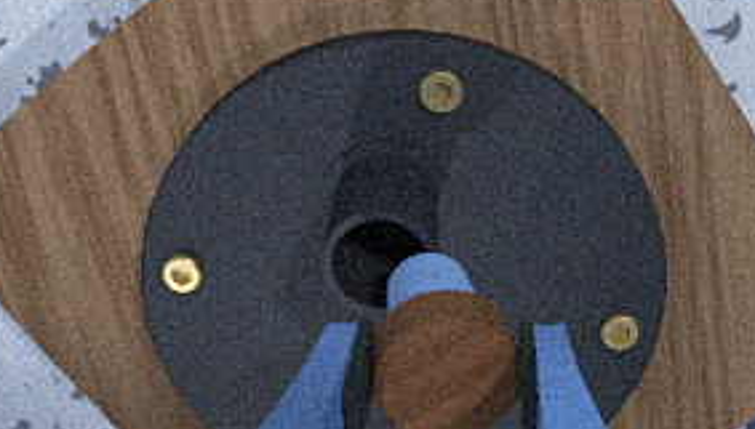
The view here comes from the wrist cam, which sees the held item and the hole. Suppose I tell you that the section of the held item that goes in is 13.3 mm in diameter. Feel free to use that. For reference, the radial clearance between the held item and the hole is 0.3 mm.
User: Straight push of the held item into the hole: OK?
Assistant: Not yet. Swing the held item's back end 6.2° left and 3.6° toward the camera, pivoting on its leading end. Move the held item 6.9 mm left and 3.0 mm toward the camera. Then push it straight in.
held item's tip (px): (428, 288)
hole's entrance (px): (380, 265)
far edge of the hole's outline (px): (379, 308)
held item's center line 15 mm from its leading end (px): (440, 347)
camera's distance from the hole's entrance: 14.8 cm
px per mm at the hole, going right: 7.1
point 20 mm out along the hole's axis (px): (374, 334)
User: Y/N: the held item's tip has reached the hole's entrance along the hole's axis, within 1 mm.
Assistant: yes
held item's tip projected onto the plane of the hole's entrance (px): (428, 285)
